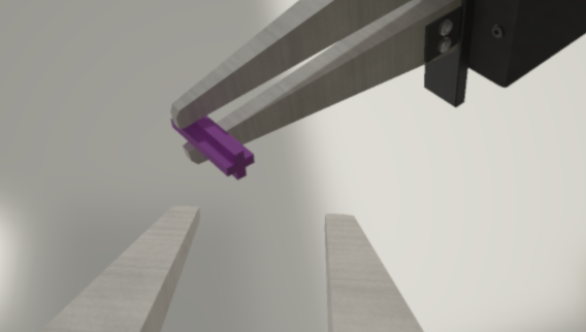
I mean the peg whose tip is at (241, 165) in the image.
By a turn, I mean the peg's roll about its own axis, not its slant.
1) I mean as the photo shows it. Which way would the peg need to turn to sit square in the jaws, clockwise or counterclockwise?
counterclockwise
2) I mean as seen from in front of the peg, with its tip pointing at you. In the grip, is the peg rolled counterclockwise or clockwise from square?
clockwise
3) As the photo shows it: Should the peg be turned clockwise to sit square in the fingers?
no
